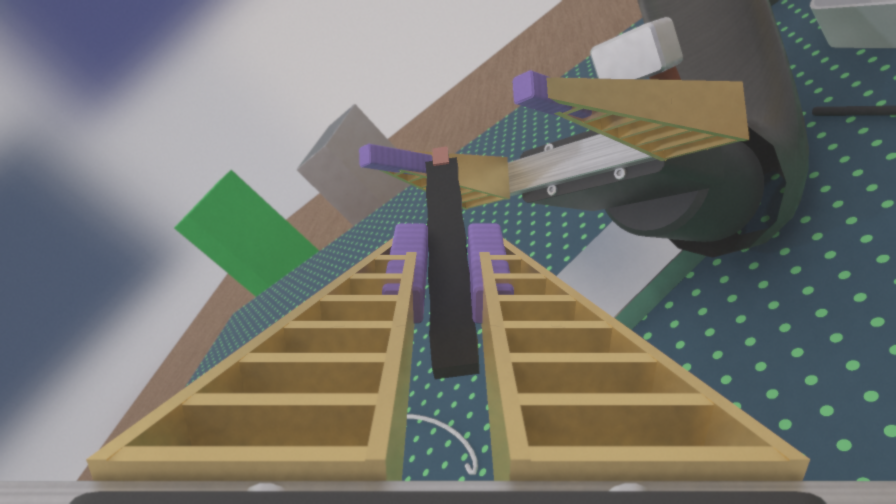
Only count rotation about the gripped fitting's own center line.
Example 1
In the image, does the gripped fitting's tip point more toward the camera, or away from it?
Away

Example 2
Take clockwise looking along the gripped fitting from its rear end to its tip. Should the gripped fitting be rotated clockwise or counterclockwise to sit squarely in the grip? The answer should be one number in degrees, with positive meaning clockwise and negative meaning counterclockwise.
+8
